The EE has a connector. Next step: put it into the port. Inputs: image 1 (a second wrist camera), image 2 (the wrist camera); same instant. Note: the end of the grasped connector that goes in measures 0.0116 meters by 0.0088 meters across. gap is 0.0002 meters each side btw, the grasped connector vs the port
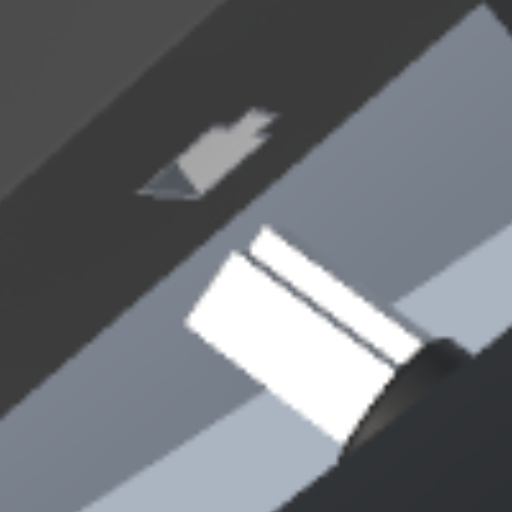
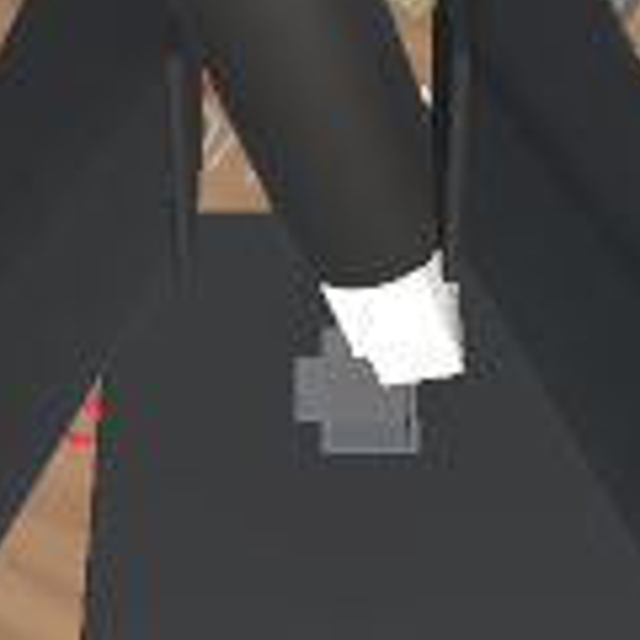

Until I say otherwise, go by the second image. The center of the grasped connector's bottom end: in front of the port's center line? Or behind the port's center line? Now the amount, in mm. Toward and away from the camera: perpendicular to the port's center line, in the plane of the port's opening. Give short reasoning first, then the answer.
The second image: tip at [421, 323], port at [369, 388]
The first image: tip at [233, 284], port at [206, 163]
Let g be the gap along the axis, d the offset away from the second image's camera, and s the offset to the right in the second image
s ≈ 4.3 mm
In the second image it looks 5.3 mm out along the axis: 0.56 g + 0.83 d - 0.02 s = 5.3
In the first image it looks 8.5 mm out along the axis: 0.97 g + 0.25 d + 0.06 s = 8.5
Solving: g = 8.3 mm, d = 0.9 mm
=> Behind, 0.9 mm
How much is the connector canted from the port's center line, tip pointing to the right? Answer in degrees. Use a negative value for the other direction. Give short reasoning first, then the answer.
Tip at [421, 323]
30 mm back along its center line: [318, 83]
If it were straight, that would be at [427, 75]
The difference has a component of 108.7 px to the left
At about 14.07 px/mm, that's 108.7 / 14.07 = 7.7 mm
Its rear end leans asin(7.7 / 30) = 15° that way, so its tip points to the right
=> 15
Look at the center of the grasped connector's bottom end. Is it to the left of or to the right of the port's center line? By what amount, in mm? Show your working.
Tip at [421, 323], port at [369, 388]
Gap along the axis ≈ 8.3 mm
Pushed straight in, it lands at [419, 380]
Its miss has a component of 50.5 px to the right
Scale that way ≈ 11.69 px/mm
Offset = 50.5 / 11.69 = 4.3 mm
=> Right, 4.3 mm
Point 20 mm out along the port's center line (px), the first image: [368, 369]
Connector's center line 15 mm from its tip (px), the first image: [390, 402]
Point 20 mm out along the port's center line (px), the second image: [367, 244]
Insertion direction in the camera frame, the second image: [0.03, 0.67, 0.74]
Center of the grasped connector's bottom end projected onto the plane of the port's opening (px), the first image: [168, 199]
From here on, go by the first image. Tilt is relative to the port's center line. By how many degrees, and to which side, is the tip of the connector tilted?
15° to the left
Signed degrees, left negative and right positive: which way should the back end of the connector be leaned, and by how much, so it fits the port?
-15°
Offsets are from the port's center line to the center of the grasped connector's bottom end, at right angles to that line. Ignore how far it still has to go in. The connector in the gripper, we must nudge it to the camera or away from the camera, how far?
To the camera, 1.9 mm.
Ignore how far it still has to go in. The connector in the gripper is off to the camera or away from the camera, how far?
Away from the camera, 1.9 mm.
